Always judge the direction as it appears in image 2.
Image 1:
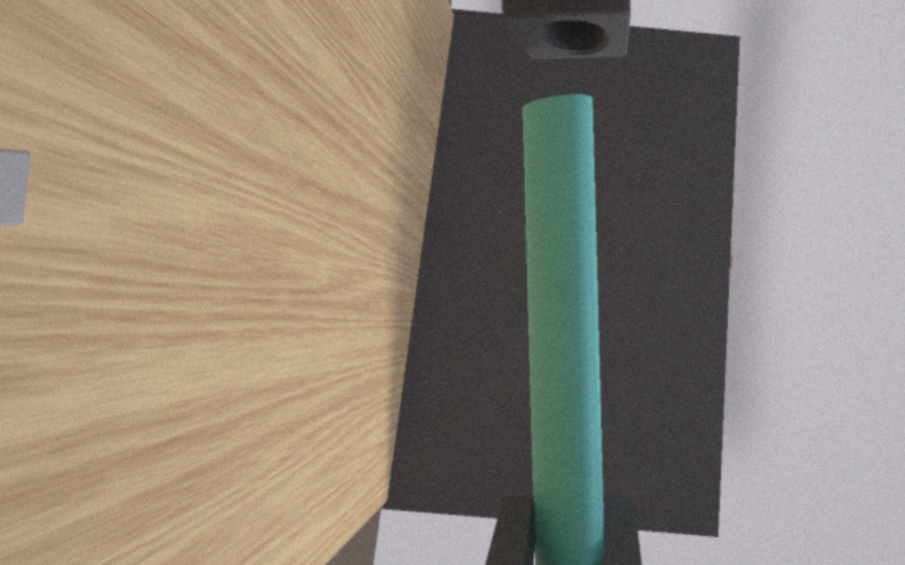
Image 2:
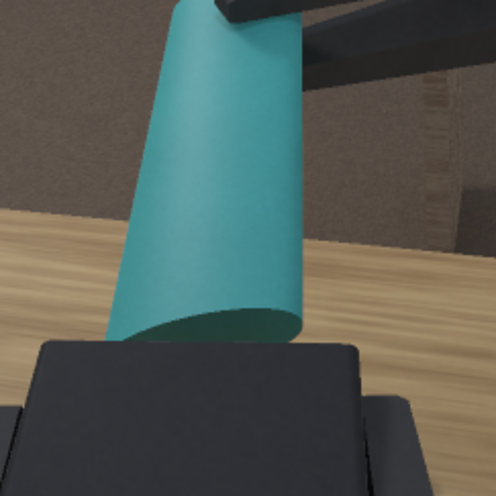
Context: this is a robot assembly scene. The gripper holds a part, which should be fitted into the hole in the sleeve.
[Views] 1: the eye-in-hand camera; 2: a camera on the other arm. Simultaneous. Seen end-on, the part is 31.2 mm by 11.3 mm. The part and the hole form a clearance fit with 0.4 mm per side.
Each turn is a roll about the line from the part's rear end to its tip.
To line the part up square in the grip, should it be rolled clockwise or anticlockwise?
clockwise
